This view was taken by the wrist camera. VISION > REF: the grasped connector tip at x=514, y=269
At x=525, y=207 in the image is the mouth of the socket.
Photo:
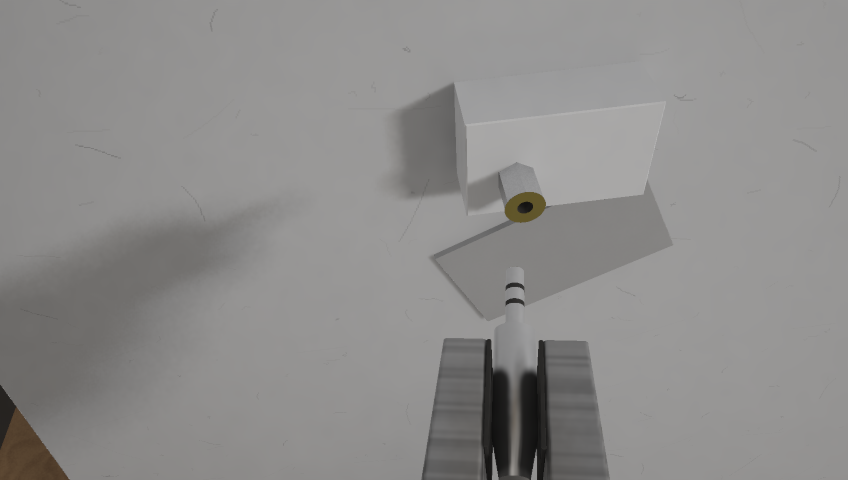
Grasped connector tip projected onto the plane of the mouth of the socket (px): x=490, y=182
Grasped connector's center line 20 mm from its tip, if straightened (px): x=538, y=355
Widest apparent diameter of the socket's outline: 16 px
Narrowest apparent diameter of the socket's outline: 11 px

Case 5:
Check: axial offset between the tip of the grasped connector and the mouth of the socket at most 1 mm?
No

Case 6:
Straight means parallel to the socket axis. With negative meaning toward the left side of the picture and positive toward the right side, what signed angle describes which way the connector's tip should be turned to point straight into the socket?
-12.6°

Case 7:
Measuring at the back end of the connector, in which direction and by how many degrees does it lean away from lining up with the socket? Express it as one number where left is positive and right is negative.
+12.6°
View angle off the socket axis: 45.4°
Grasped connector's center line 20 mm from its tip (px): x=514, y=362

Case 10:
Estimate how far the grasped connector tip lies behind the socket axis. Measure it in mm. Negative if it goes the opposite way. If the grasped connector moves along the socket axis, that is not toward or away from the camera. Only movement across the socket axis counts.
-11
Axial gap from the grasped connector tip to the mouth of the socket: 26 mm

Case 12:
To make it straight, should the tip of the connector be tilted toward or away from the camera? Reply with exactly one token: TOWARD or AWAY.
AWAY
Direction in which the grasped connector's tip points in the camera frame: [0.09, -0.79, 0.60]
